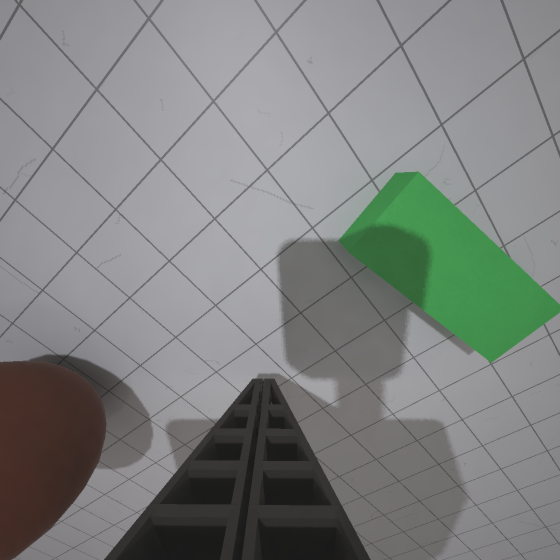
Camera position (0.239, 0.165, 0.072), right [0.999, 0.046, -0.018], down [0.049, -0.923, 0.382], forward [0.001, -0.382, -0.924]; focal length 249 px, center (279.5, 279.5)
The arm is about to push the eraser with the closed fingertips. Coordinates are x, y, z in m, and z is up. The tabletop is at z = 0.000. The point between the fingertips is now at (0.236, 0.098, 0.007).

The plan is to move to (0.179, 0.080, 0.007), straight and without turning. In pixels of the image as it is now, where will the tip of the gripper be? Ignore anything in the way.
(110, 416)

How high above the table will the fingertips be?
0.007 m

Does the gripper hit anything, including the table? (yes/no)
yes
